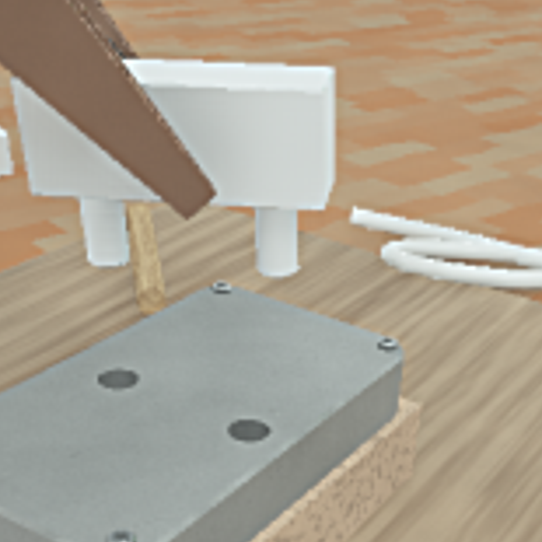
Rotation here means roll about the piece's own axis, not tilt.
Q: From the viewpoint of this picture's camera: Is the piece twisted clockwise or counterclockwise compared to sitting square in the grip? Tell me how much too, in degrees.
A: clockwise, 20.7 deg
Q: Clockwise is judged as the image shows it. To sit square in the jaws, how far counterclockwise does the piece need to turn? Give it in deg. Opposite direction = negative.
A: +20.7
